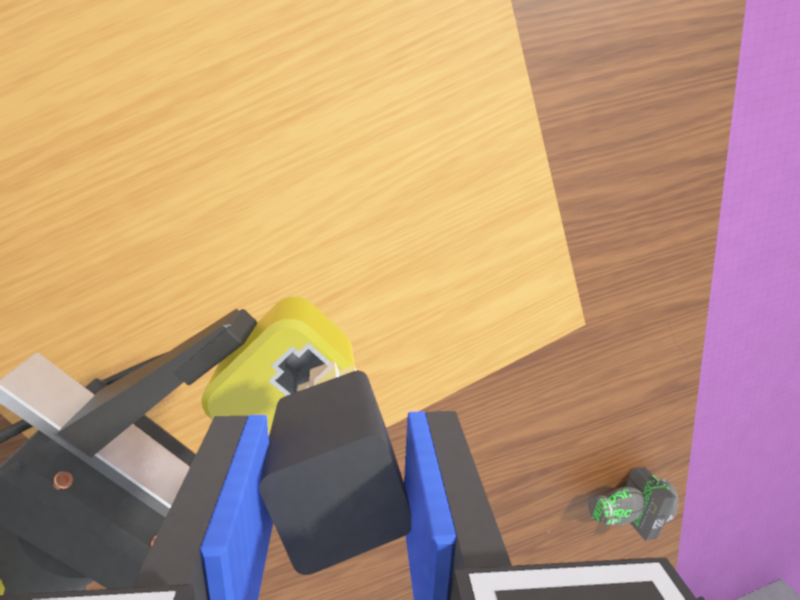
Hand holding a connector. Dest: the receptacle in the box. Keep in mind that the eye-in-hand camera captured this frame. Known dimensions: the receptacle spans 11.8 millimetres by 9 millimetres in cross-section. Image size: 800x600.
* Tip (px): (332, 389)
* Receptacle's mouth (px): (301, 373)
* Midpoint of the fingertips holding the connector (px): (338, 465)
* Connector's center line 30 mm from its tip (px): (336, 466)
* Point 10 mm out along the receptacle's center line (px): (299, 391)
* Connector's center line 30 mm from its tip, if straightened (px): (335, 489)
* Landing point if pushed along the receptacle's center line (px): (330, 345)
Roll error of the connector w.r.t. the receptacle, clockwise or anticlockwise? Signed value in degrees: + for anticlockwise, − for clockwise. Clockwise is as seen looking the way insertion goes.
-26
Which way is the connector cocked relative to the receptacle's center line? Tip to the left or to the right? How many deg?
0°
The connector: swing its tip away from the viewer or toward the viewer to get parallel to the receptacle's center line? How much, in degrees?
Toward, 7°
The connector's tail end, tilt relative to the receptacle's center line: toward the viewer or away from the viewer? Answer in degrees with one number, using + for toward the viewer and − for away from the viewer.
7
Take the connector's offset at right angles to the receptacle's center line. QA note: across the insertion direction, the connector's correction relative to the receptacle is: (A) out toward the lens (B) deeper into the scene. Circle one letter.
B
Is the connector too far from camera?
No
